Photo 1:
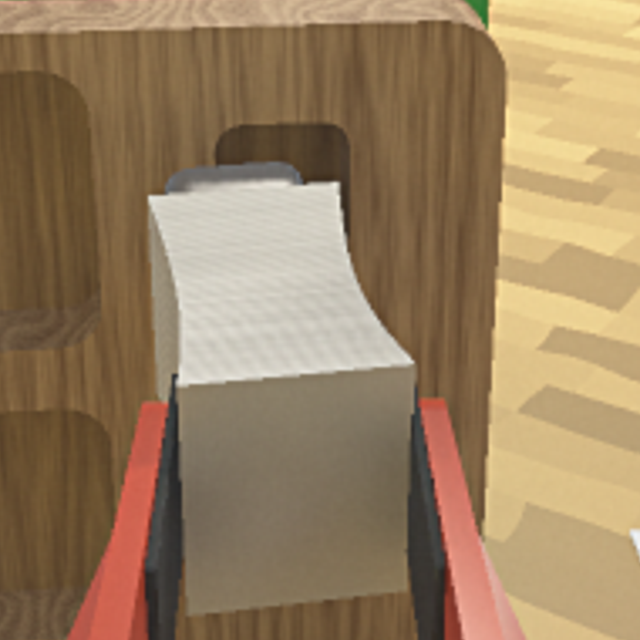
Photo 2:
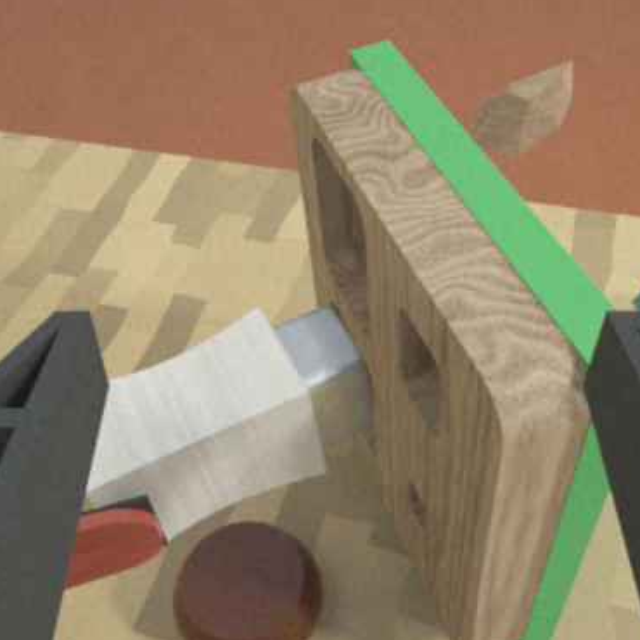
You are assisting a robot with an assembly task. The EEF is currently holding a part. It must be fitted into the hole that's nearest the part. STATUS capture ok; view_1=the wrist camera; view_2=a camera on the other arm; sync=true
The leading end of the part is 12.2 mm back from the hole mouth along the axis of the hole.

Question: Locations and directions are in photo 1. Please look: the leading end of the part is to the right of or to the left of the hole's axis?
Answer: Left
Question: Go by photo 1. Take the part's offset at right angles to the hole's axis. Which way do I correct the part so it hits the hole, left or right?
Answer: right
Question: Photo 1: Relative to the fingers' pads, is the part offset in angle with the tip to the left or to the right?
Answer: Left
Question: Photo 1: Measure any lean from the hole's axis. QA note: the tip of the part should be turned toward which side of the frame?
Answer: Right
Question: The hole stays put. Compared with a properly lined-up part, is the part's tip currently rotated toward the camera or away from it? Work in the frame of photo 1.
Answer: The tip is rotated 3° toward the camera.
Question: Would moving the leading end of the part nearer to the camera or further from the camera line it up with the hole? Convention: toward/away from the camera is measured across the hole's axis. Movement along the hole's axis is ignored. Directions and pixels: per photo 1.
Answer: Further
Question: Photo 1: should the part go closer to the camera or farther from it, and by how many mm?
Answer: farther from the camera, 0.9 mm
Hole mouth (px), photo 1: [283, 206]
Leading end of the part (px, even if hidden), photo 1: [233, 243]
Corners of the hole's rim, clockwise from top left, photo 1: [213, 125], [350, 121], [349, 282], [218, 288]
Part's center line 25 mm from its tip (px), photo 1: [257, 334]
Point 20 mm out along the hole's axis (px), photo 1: [293, 266]
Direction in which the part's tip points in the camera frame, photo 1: [-0.16, -0.42, 0.89]
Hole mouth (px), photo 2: [418, 375]
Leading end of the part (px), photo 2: [351, 366]
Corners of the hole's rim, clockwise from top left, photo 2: [398, 299], [441, 370], [437, 446], [399, 379]
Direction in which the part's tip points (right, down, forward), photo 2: [0.90, -0.40, 0.17]
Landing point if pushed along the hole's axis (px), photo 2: [403, 348]
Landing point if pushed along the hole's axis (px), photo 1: [230, 208]
